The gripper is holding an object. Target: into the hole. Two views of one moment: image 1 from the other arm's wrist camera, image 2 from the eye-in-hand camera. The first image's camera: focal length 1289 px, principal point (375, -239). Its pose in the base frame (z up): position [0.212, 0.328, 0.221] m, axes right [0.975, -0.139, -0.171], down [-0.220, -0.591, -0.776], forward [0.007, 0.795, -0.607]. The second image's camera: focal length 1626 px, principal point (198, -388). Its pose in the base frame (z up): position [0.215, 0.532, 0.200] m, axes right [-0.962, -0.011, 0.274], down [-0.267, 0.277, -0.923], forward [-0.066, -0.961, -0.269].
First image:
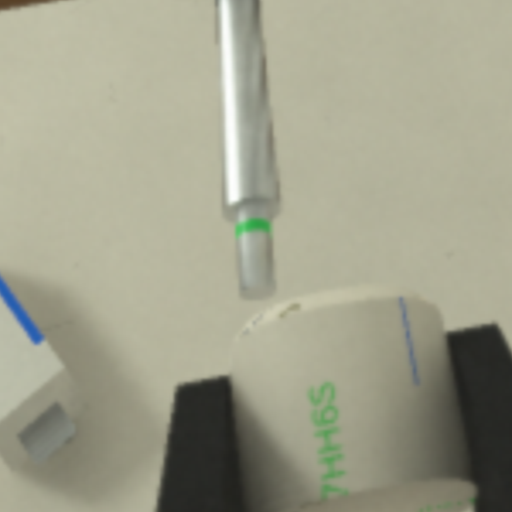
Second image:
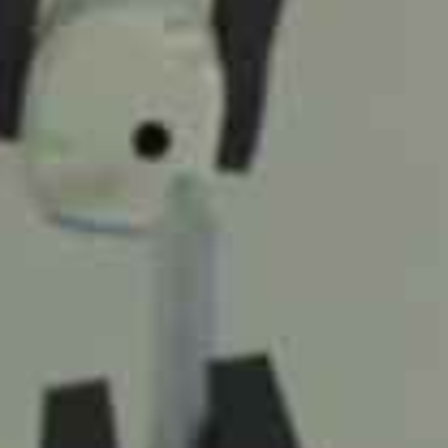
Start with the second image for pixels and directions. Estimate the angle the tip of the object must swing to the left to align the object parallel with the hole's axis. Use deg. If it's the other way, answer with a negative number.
4
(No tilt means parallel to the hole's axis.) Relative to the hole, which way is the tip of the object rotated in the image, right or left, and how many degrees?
Right, 4 degrees
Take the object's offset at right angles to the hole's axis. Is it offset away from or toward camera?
Away
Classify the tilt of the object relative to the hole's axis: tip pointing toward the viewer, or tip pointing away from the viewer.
toward
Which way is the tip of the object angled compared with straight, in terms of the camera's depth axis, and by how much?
Toward the camera, 4°
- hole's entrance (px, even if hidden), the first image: (301, 333)
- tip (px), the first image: (257, 293)
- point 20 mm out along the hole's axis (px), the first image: (274, 131)
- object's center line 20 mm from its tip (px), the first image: (245, 109)
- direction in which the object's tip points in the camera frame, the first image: [0.13, 0.70, -0.70]
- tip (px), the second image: (187, 190)
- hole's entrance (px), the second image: (151, 140)
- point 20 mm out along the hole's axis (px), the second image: (157, 228)
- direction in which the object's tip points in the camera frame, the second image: [0.00, -0.14, 0.99]
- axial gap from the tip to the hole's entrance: 5 mm
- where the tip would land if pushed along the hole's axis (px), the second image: (185, 169)
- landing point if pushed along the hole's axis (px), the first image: (264, 348)
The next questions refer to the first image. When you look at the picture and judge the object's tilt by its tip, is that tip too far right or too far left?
The tip is too far left.
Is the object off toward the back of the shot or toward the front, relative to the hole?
Toward the back
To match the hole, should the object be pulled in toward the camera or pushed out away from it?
Pulled in
